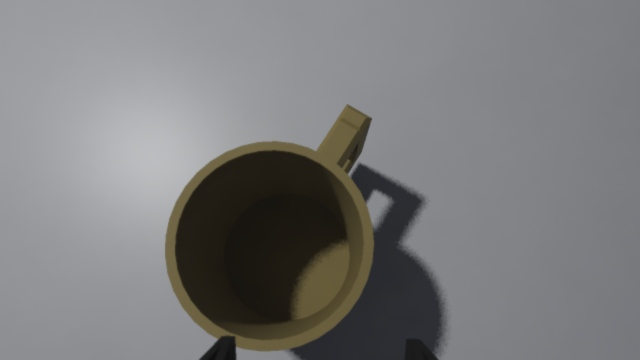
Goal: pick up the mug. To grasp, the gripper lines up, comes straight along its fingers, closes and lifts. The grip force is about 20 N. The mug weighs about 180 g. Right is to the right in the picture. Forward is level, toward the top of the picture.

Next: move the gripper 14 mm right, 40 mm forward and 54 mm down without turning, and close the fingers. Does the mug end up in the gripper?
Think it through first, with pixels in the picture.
Open fingertips: (296, 231) and (407, 232)
Their height above the table: 45 mm
Way in: clear.
The fingers overlap it by 42 mm from their tips.
Width at the pads: 11 mm
Once gripped, the pads press on it head-on.
Weight: about 180 g
Center of mass: (288, 238)
The pads can hold that.
Answer: Yes

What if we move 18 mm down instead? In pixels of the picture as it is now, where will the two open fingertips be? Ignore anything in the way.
(247, 339) and (394, 342)

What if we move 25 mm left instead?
(148, 348) and (316, 350)
